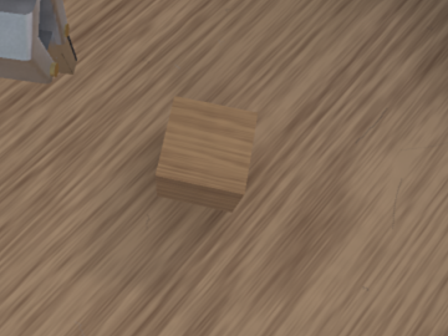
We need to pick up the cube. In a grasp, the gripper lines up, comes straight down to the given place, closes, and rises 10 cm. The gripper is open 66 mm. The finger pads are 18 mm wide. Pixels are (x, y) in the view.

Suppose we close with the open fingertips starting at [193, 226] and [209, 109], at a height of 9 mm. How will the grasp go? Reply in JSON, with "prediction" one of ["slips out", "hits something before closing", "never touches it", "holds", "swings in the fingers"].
{"prediction": "holds"}
